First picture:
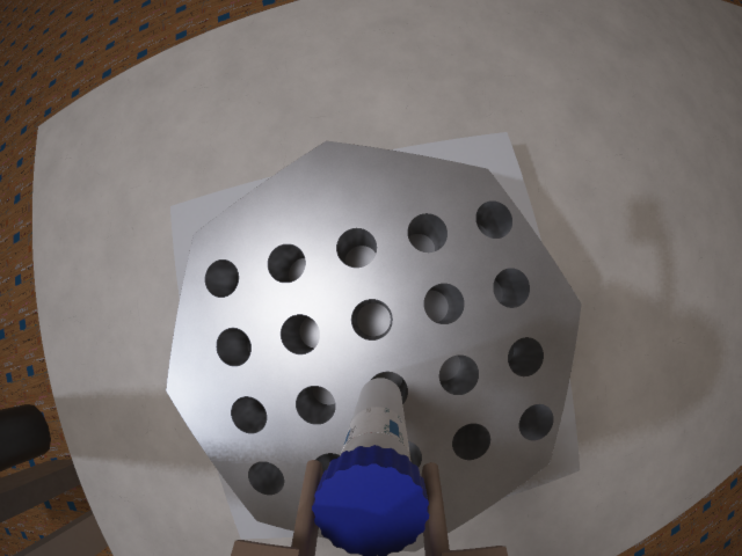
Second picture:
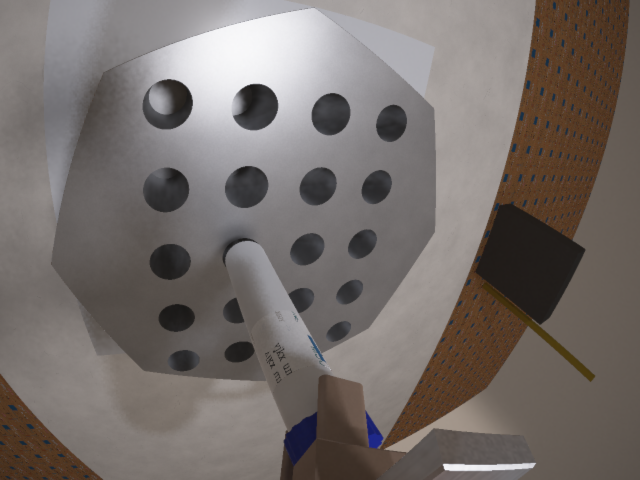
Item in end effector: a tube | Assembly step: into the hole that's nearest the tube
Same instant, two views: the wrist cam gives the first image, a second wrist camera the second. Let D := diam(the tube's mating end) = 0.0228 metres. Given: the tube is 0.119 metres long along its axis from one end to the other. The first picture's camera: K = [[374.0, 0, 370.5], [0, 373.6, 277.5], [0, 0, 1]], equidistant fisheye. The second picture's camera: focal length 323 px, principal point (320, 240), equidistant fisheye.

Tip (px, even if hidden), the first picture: (380, 397)
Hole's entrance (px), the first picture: (387, 391)
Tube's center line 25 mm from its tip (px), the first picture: (379, 410)
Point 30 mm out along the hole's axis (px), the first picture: (388, 403)
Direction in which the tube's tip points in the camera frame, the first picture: [0.04, 0.07, 1.00]
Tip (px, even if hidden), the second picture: (245, 258)
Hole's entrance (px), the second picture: (242, 255)
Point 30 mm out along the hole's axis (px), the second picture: (256, 286)
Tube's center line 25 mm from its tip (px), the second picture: (256, 284)
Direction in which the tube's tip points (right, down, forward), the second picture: [-0.40, -0.47, 0.79]
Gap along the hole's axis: 8.9 mm
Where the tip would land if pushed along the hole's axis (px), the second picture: (241, 250)
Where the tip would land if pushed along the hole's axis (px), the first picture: (380, 394)
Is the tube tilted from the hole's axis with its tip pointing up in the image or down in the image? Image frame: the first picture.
Up
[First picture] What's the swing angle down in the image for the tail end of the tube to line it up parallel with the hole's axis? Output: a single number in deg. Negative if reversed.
-2
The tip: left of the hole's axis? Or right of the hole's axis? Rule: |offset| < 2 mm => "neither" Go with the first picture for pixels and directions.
Left
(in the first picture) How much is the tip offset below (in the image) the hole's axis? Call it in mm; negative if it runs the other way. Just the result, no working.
1.7
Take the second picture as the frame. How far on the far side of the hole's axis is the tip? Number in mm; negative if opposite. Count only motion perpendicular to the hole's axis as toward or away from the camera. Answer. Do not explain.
-4.0
